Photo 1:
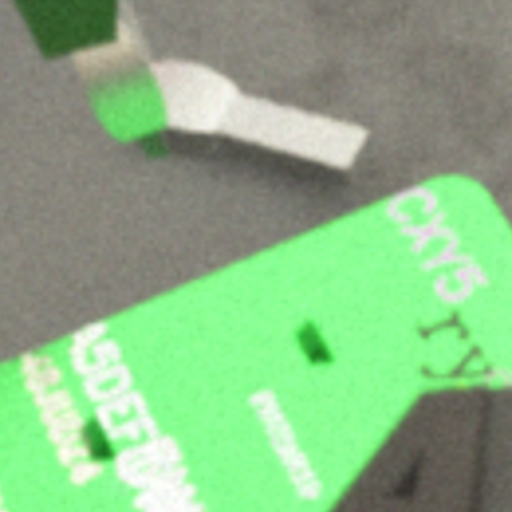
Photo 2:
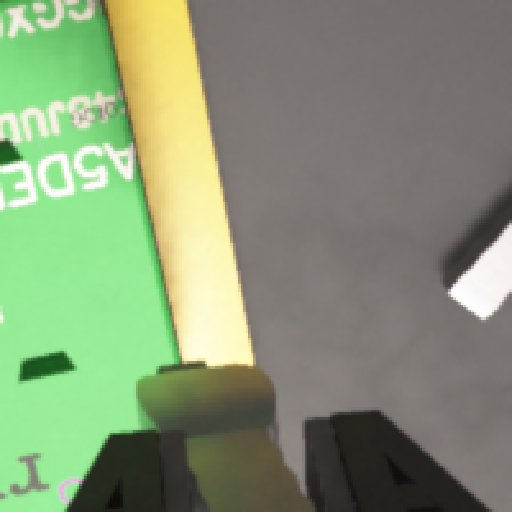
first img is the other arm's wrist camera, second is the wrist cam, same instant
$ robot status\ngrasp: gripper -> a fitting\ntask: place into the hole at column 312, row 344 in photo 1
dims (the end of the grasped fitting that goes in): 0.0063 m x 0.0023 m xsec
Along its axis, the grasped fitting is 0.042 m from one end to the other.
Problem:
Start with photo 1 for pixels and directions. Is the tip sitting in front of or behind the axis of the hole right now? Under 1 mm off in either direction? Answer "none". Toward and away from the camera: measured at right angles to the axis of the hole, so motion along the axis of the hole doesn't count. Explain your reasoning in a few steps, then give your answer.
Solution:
Photo 1: tip at (153, 141), hole at (312, 344)
Photo 2: tip at (181, 373), hole at (45, 365)
Let g be the gap along the axis, d the offset away from photo 1's camera, and s the offset to the right in photo 1
s ≈ -9.6 mm
In photo 1 it looks 24.4 mm out along the axis: 0.59 g + 0.81 d + 0.03 s = 24.4
In photo 2 it looks 12.9 mm across the axis (right is positive): 1.0 d + 0.03 s = 12.9
Solving: g = 23.7 mm, d = 13.2 mm
So: Behind

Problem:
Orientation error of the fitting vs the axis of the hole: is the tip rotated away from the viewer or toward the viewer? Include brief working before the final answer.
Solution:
If it were straight, the fitting would be seen about 43° from end-on
It's seen about 47° from end-on
Its rear end leans 47 - 43 = 4° away from the viewer, so its tip points toward the viewer
So: Toward

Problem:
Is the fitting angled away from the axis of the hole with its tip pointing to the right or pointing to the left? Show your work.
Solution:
Tip at (153, 141)
10 mm back along its center line: (120, 73)
If it were straight, that would be at (130, 75)
The difference has a component of 9.5 px to the left
At about 10.34 px/mm, that's 9.5 / 10.34 = 0.9 mm
Its rear end leans asin(0.9 / 10) = 5° that way, so its tip points to the right
So: Right
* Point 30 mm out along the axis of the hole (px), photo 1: (264, 168)
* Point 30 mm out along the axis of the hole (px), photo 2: (53, 504)
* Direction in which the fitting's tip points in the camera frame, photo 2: [-0.11, -0.39, 0.92]
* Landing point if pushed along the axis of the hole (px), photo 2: (158, 277)
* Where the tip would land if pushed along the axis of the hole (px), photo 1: (200, 279)
